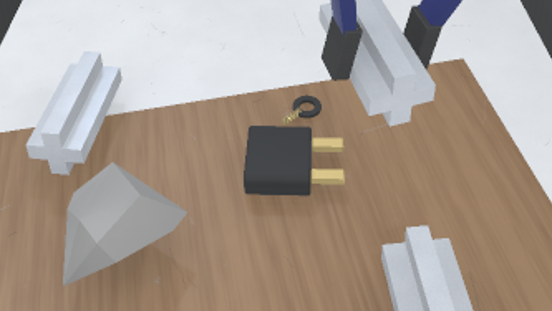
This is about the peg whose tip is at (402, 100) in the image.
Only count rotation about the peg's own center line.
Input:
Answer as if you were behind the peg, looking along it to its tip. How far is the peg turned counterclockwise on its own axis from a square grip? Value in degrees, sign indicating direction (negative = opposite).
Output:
-11
